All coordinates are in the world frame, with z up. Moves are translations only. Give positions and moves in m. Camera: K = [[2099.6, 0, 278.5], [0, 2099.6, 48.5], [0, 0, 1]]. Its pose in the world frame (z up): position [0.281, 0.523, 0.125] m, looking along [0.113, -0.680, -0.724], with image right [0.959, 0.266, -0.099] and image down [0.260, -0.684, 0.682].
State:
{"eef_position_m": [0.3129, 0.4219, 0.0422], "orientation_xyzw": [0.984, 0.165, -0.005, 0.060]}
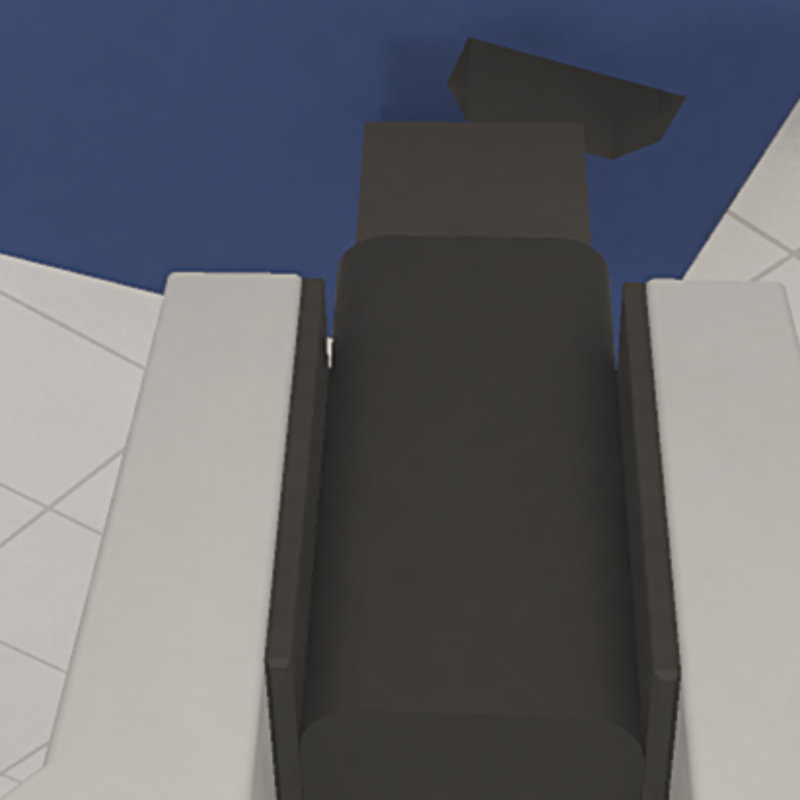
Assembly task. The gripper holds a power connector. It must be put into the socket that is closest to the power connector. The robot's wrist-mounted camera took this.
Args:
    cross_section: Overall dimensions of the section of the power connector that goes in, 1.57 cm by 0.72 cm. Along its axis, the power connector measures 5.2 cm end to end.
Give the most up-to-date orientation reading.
[0.984, 0.165, -0.005, 0.060]
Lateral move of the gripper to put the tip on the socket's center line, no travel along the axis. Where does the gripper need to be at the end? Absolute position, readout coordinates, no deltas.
[0.3174, 0.4273, 0.0422]
